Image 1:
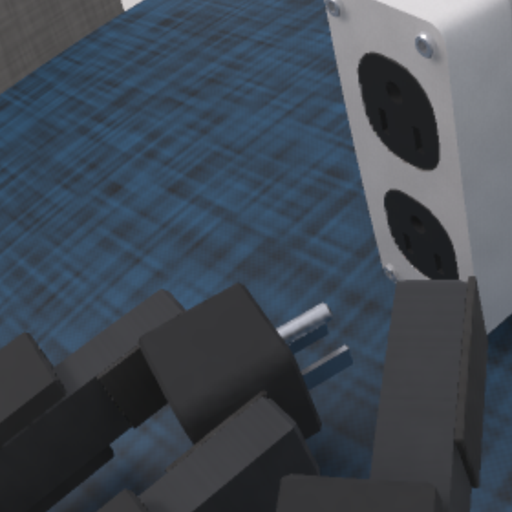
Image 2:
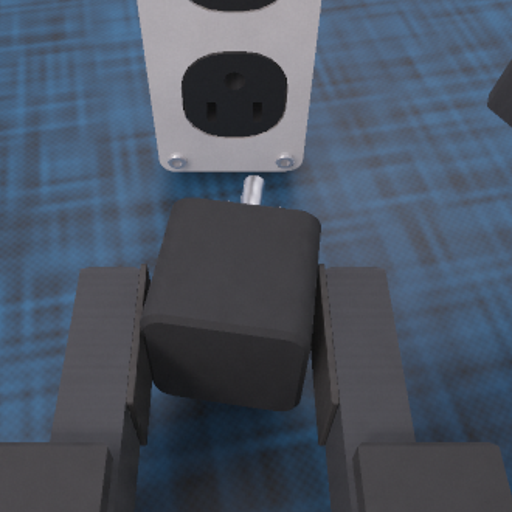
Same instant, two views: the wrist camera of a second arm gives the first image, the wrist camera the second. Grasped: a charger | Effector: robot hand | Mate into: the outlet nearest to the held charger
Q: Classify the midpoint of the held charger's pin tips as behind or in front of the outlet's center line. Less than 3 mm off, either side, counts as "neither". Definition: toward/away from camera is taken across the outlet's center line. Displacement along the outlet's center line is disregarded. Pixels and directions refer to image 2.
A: neither
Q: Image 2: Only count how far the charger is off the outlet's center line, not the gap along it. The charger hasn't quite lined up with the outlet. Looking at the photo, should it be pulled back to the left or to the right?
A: It should be pulled back to the left.
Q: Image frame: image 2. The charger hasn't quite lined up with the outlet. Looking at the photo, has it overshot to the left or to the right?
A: It has overshot to the right.
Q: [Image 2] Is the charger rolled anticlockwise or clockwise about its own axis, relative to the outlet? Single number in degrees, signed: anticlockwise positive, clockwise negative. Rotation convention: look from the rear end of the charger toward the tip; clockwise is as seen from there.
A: 0
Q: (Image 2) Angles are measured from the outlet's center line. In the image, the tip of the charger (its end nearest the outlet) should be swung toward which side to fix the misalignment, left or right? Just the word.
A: left
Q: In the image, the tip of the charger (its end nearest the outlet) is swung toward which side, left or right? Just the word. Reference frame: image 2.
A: right
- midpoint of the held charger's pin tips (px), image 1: (333, 325)
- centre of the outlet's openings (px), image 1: (420, 240)
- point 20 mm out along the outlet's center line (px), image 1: (365, 281)
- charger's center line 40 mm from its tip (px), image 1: (196, 405)
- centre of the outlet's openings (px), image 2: (234, 98)
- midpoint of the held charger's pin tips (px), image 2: (254, 197)
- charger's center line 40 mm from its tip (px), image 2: (227, 347)
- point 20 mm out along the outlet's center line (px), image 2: (234, 151)
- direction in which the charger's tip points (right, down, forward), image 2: [0.15, -0.76, 0.63]
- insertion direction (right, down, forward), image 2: [0.00, -0.79, 0.62]
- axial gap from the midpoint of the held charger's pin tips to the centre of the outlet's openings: 34.8 mm
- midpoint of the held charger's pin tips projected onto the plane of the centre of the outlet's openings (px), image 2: (251, 99)
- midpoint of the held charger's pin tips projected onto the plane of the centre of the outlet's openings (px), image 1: (432, 249)
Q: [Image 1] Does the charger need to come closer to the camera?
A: No.
